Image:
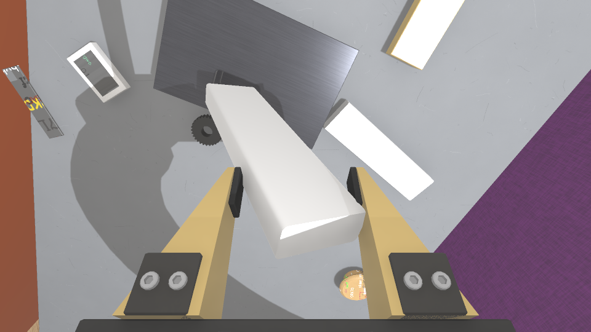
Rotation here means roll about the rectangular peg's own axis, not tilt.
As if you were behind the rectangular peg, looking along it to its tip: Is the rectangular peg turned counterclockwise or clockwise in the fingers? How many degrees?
14 degrees clockwise
